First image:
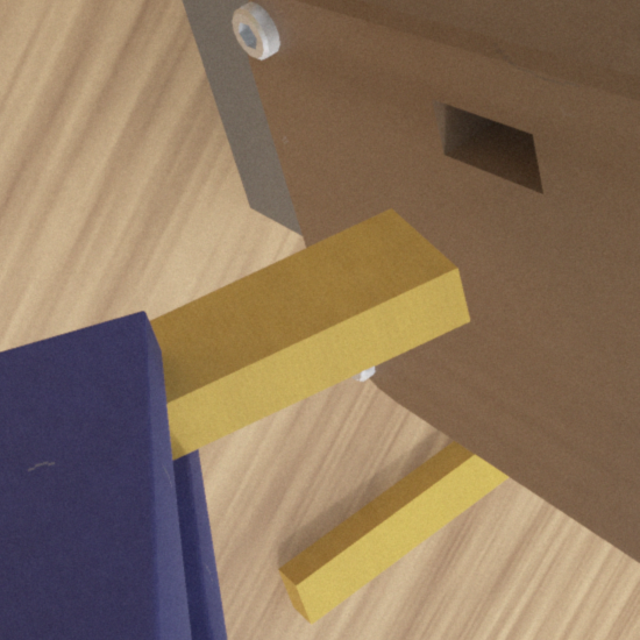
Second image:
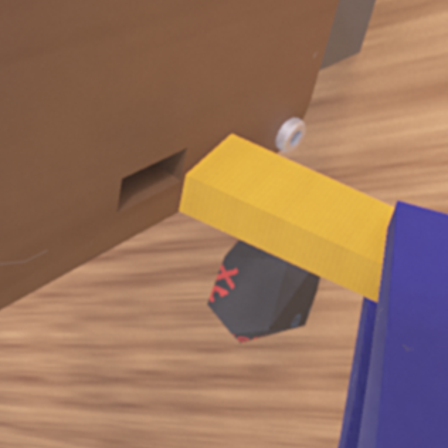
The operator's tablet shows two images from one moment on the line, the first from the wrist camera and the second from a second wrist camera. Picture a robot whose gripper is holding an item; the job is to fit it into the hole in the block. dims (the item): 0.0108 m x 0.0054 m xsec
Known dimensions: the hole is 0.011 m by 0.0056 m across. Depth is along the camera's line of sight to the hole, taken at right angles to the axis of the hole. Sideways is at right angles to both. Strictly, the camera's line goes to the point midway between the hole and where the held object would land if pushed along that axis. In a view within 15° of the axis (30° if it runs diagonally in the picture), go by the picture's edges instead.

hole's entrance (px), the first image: (485, 145)
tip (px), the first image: (429, 262)
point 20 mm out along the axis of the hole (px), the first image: (289, 274)
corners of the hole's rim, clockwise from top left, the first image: (431, 98), (532, 134), (543, 194), (444, 154)
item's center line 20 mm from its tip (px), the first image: (206, 367)
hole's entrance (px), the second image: (152, 179)
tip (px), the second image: (206, 171)
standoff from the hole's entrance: 7.9 mm
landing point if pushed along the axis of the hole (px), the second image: (157, 138)
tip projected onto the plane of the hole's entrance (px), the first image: (502, 213)

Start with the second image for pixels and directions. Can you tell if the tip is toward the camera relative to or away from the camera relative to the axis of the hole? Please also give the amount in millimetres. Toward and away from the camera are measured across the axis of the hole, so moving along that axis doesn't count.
toward, 4.9 mm

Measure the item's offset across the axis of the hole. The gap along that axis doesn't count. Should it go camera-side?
No.

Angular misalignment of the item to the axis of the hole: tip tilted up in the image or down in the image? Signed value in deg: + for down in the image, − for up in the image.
9

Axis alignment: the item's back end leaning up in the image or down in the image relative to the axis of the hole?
up

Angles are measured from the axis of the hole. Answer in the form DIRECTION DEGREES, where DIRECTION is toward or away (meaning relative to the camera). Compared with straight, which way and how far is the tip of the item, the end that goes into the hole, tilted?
toward 10

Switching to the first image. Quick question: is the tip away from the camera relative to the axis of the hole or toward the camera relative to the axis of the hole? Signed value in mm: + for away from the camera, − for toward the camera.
4.0

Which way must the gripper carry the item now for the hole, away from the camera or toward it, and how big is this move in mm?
Toward the camera, 4.0 mm.

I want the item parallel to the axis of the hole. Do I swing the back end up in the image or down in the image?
down

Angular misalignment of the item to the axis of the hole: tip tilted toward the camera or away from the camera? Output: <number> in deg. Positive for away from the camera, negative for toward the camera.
-10

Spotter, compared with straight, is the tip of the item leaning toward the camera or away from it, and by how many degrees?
Toward the camera, 10°
